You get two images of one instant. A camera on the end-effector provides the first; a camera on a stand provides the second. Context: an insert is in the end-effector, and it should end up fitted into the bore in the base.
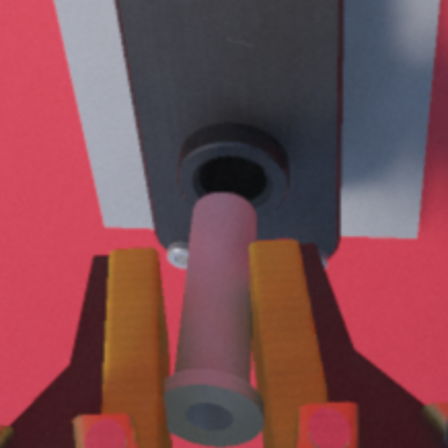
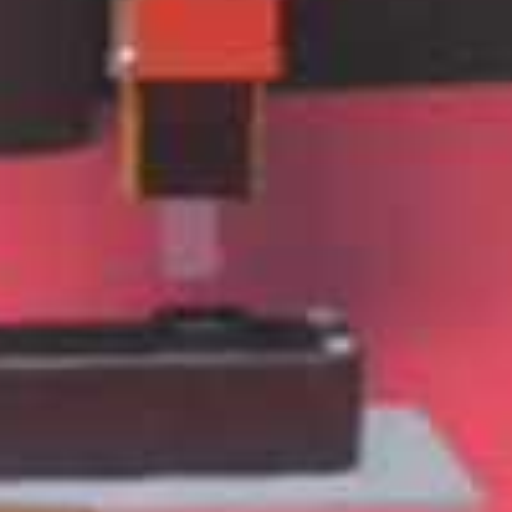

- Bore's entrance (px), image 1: x=232, y=184
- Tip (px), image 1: x=224, y=215
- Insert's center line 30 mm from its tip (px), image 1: x=210, y=398
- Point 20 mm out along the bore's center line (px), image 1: x=225, y=288
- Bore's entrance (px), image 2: x=201, y=313
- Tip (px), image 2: x=191, y=272
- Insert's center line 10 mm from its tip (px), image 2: x=189, y=221
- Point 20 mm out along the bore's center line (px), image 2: x=202, y=212
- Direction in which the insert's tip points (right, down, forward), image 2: [0.04, 0.97, 0.24]
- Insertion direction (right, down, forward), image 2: [0.00, 0.97, 0.24]
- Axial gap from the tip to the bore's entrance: 0.8 cm
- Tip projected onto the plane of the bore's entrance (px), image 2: x=190, y=314
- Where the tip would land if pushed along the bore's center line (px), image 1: x=227, y=175
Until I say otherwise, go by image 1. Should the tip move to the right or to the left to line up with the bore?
Right
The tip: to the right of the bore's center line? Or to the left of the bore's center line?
Left
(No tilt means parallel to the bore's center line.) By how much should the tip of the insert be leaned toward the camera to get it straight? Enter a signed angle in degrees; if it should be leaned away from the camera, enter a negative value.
2.6°
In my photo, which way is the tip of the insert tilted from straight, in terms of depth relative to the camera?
Away from the camera
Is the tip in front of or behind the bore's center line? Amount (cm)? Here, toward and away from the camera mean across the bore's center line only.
In front, 0.2 cm
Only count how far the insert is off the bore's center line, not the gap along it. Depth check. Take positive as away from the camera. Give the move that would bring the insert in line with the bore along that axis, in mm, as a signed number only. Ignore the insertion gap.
+2
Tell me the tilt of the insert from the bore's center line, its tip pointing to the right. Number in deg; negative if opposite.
0.1
